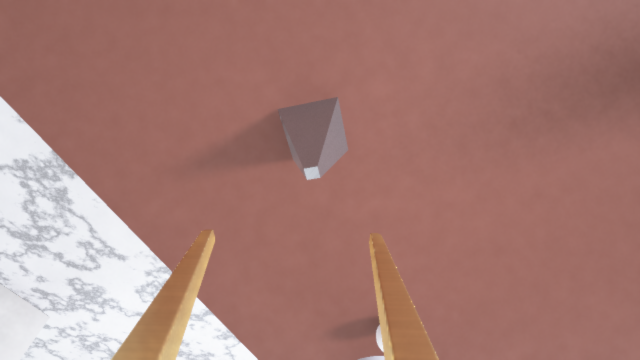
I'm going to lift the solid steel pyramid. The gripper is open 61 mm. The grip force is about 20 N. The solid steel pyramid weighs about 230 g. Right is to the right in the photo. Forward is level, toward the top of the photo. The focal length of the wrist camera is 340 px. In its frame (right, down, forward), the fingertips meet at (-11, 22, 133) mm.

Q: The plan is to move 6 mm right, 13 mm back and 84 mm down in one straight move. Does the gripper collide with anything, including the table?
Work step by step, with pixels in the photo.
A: Path of the gripper's tip: (292, 236) to (313, 151)
Height above the table: 102 mm to 17 mm
Nothing is in the way.
Answer: No

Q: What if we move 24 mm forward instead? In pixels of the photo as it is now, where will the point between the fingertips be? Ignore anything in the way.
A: (288, 188)

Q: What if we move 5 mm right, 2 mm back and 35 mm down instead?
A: (307, 186)
